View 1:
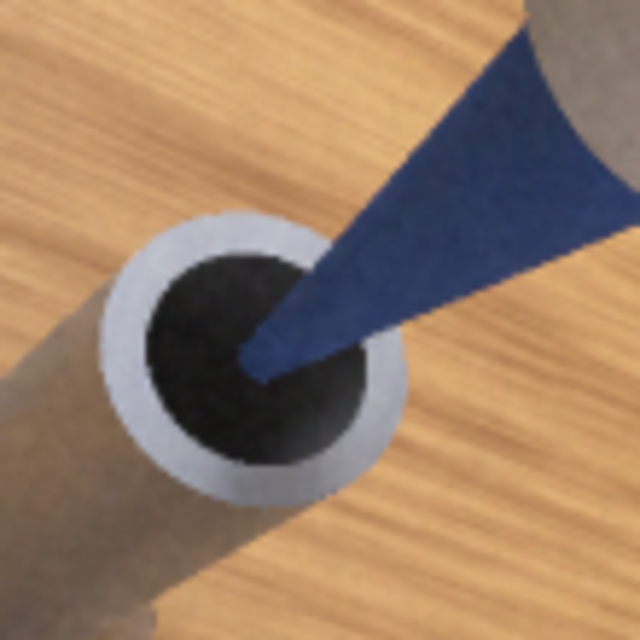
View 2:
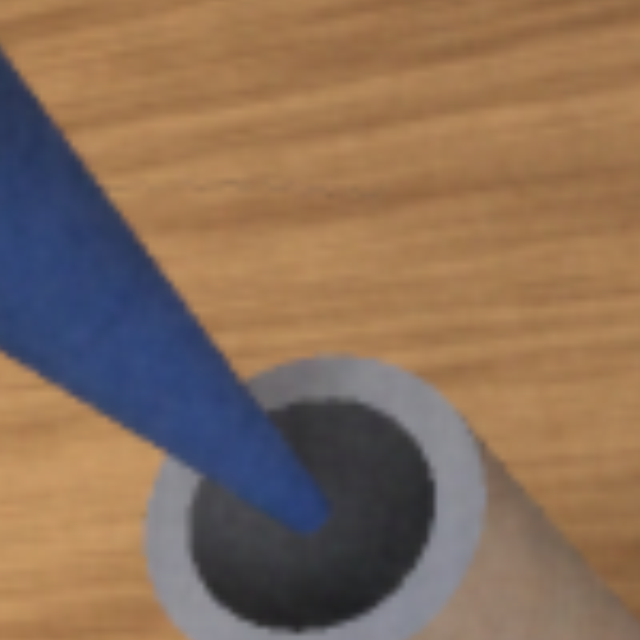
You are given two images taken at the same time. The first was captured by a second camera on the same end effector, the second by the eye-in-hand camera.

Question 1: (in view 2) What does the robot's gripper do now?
It's lined up and straight, so slide it straight in.
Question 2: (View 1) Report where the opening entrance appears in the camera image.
(259, 358)
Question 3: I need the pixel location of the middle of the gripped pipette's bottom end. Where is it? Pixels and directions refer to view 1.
(260, 359)
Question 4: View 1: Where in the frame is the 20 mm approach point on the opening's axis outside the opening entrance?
(398, 256)
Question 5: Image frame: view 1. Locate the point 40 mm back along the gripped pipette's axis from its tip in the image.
(588, 124)
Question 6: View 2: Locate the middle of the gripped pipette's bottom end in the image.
(306, 510)
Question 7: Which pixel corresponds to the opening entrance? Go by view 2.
(308, 513)
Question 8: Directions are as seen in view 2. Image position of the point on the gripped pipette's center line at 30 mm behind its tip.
(36, 263)
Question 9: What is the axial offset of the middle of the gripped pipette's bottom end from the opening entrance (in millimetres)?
0.2 mm
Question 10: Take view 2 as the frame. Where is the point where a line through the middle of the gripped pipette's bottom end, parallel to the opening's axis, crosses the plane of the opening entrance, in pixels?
(307, 512)
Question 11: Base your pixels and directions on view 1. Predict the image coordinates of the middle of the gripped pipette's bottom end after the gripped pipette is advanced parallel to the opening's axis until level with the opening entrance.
(259, 360)
